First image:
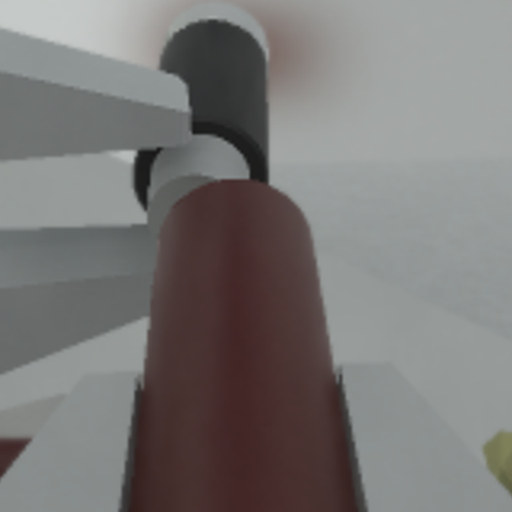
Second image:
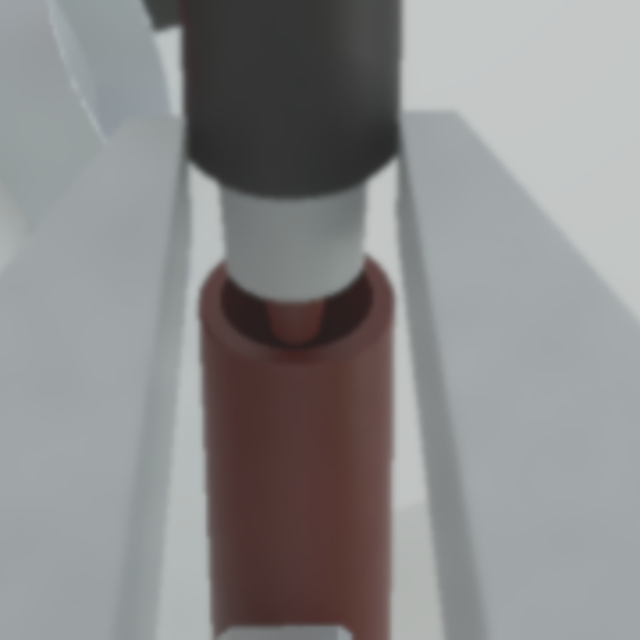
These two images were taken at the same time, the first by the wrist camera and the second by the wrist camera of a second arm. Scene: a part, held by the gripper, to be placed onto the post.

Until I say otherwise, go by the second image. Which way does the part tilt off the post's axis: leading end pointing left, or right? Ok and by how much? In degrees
0.0 degrees
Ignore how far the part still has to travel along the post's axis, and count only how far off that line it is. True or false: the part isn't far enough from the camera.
False
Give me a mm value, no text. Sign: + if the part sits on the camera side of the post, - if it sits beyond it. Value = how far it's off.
-4.9
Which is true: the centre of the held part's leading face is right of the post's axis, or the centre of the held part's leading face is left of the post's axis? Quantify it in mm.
right, 0.2 mm
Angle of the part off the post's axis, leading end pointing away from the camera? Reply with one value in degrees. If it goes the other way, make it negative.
-2.1
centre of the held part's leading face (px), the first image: (235, 247)
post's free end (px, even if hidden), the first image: (192, 247)
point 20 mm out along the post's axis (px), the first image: (179, 351)
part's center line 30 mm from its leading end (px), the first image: (240, 419)
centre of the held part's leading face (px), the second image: (296, 294)
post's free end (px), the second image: (295, 327)
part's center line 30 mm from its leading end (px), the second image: (300, 559)
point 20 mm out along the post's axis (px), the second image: (298, 522)
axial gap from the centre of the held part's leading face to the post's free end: 0.5 mm
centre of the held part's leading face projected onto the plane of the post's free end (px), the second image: (296, 289)
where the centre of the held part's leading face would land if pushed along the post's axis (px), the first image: (235, 245)
